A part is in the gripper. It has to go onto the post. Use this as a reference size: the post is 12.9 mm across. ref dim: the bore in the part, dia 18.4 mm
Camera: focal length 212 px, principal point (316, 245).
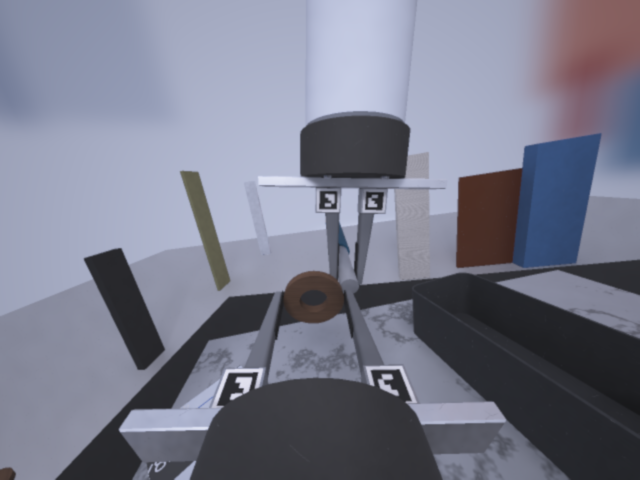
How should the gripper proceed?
Move the part 0.0248 m right. Then slide it straight on.
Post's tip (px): (349, 287)
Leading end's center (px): (313, 295)
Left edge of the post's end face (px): (340, 288)
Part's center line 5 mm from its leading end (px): (313, 300)
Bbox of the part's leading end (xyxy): [284, 270, 342, 317]
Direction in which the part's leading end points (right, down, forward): [-0.03, -0.43, 0.90]
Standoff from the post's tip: 0.0040 m
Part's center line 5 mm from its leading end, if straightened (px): (313, 300)
